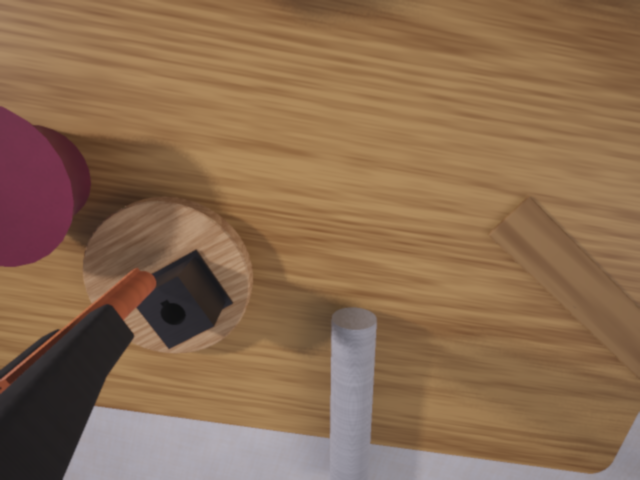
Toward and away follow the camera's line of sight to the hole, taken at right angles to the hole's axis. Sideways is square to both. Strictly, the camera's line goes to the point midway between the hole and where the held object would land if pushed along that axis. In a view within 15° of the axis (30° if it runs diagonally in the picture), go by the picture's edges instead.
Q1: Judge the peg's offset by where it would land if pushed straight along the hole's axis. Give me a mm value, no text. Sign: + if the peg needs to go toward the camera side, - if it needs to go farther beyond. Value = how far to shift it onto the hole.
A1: -6.3

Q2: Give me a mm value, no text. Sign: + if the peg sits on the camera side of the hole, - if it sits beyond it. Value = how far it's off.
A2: 6.3

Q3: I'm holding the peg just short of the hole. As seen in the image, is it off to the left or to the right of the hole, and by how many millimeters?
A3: To the left, 14.3 mm

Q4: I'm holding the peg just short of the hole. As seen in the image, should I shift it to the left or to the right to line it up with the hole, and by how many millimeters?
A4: To the right, 14.3 mm
